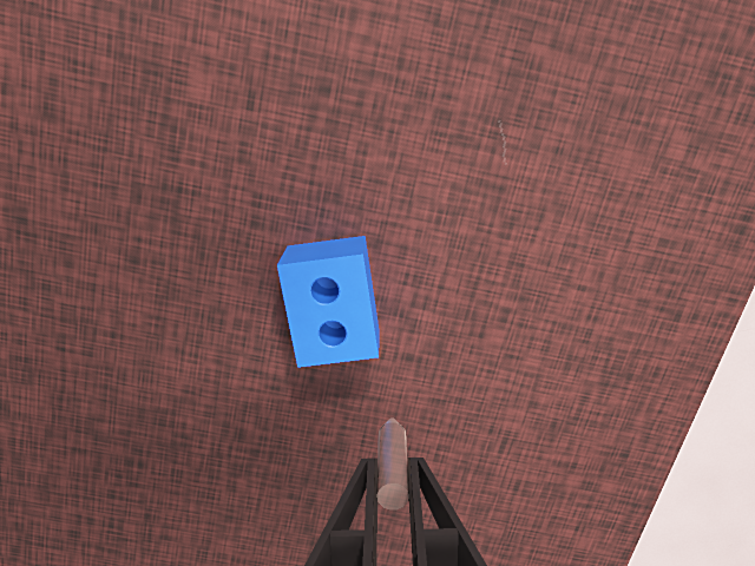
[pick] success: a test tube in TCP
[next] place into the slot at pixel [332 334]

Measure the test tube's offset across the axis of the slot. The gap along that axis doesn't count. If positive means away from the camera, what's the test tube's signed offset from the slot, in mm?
+13.3 mm
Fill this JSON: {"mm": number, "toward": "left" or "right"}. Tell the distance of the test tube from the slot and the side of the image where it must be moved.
{"mm": 21.2, "toward": "left"}
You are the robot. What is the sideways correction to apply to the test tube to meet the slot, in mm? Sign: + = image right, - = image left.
-21.2 mm
